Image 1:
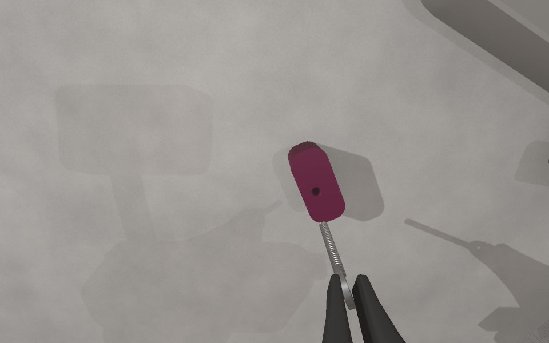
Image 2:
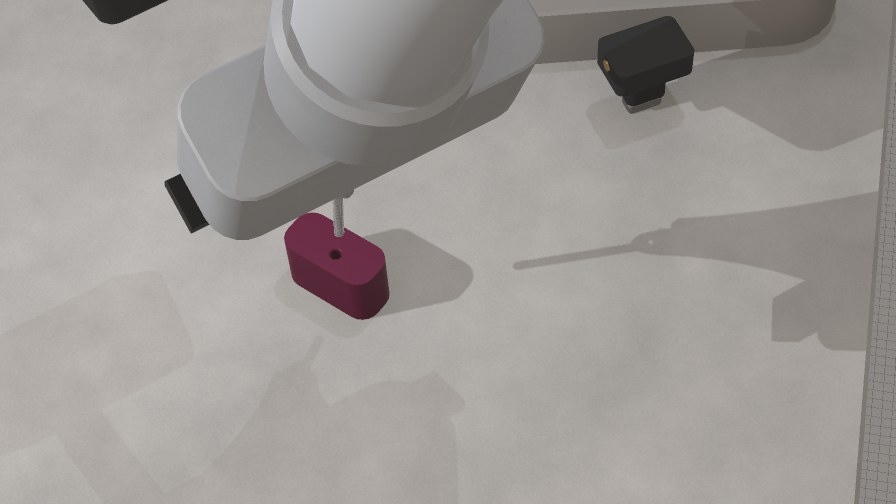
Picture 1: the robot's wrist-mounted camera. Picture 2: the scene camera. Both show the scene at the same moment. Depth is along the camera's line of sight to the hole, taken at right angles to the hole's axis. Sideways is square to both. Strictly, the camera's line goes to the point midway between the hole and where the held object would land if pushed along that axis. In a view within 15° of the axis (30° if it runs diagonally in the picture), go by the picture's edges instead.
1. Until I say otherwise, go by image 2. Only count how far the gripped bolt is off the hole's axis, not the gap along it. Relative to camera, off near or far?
Near

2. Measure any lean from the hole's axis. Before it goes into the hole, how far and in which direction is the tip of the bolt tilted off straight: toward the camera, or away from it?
6.3° away from the camera
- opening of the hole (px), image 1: [316, 191]
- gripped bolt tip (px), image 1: [323, 224]
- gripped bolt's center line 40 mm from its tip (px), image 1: [346, 293]
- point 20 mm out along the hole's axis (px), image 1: [323, 205]
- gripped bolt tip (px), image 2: [339, 233]
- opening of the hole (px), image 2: [335, 254]
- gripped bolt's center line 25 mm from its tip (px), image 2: [337, 199]
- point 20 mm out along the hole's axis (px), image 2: [330, 224]
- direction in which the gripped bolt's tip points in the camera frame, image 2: [-0.04, 0.49, 0.87]
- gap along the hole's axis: 24.2 mm
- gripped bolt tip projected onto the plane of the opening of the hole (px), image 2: [344, 268]
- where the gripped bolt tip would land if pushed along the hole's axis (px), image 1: [315, 205]

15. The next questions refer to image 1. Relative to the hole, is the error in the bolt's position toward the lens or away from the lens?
Away from the lens

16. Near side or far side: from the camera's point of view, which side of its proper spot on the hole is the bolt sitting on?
Far side
